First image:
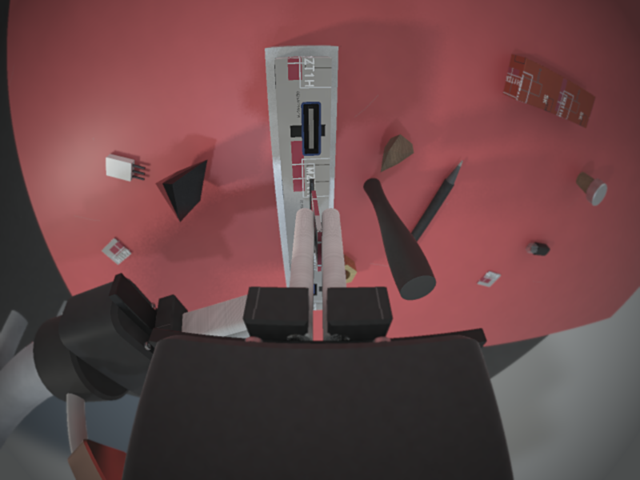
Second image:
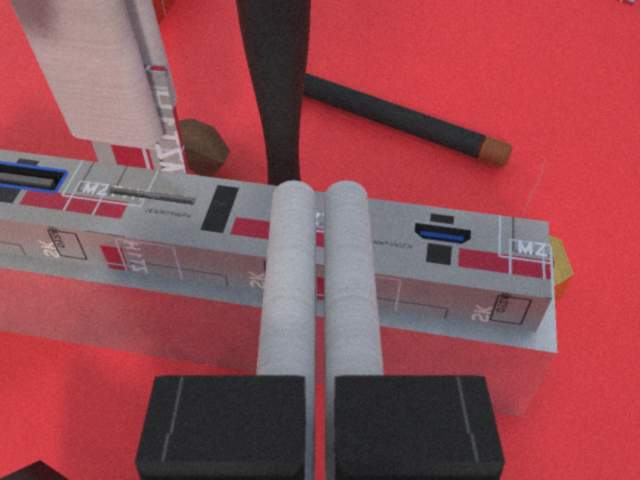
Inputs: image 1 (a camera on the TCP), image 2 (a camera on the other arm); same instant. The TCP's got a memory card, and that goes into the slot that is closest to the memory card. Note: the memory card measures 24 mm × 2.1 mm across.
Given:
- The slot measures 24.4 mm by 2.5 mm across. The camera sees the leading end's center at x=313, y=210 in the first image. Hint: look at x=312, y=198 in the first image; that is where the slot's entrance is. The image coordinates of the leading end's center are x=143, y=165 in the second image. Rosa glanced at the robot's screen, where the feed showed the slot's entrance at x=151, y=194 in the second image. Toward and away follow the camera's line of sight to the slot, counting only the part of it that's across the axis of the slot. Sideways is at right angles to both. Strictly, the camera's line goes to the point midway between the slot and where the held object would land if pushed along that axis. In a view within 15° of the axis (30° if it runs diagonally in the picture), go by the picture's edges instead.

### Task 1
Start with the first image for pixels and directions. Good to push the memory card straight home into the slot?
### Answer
Yes. It's lined up and straight, so guide it straight in.
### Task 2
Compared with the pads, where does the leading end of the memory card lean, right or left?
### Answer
left
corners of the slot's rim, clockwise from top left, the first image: x=309, y=179, x=314, y=179, x=314, y=216, x=310, y=216
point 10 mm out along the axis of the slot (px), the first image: x=313, y=209
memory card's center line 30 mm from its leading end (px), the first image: x=319, y=249
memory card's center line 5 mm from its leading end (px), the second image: x=139, y=151
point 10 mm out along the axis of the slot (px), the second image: x=144, y=168
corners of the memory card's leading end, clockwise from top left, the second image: x=102, y=157, x=188, y=168, x=186, y=174, x=98, y=162
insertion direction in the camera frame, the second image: [0.00, 0.63, 0.77]
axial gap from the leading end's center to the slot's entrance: 11 mm
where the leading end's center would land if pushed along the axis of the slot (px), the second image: x=151, y=194
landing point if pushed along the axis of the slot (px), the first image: x=312, y=198
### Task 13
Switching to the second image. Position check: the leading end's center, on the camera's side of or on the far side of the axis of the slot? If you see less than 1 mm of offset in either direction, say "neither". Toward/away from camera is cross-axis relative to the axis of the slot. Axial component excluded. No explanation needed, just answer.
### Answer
neither
